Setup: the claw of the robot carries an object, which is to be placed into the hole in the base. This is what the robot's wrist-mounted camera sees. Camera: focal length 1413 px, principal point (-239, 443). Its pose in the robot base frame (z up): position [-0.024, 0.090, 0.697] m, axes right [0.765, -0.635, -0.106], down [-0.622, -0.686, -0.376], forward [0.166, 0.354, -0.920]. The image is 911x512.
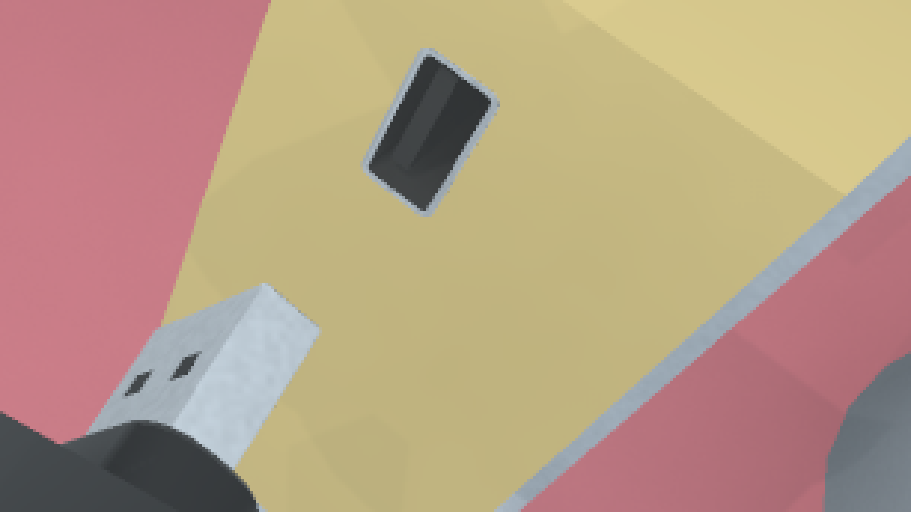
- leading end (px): (235, 328)
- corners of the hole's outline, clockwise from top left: (427, 51), (494, 100), (424, 213), (366, 168)
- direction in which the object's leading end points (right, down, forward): [0.58, -0.77, 0.28]
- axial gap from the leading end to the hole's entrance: 16.6 mm
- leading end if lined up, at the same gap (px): (233, 300)
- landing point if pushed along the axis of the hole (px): (422, 167)

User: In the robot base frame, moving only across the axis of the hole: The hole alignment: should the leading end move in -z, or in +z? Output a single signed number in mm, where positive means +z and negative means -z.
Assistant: 2.5

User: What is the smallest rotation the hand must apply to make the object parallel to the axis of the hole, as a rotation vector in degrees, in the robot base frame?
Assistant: [0, -2, -15]

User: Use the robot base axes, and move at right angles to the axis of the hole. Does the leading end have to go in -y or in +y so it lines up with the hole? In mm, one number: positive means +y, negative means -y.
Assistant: 0.8

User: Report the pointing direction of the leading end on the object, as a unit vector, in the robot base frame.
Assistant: [0.97, 0.26, -0.03]

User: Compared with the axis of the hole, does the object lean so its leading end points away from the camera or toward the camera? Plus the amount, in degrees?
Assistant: away, 5 deg

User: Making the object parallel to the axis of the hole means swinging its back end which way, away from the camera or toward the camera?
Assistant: away

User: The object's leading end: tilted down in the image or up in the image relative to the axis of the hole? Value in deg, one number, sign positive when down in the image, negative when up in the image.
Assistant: -14

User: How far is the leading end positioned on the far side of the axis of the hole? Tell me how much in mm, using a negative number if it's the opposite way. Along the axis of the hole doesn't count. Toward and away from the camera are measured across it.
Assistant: 2.3

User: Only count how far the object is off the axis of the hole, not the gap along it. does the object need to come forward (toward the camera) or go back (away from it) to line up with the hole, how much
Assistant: forward, 2.3 mm

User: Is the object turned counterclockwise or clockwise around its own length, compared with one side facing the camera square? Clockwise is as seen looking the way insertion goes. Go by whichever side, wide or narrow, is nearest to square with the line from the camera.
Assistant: clockwise

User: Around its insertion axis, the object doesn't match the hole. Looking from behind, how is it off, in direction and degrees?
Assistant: Clockwise by 25°

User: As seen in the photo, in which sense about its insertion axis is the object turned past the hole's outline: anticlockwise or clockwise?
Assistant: clockwise
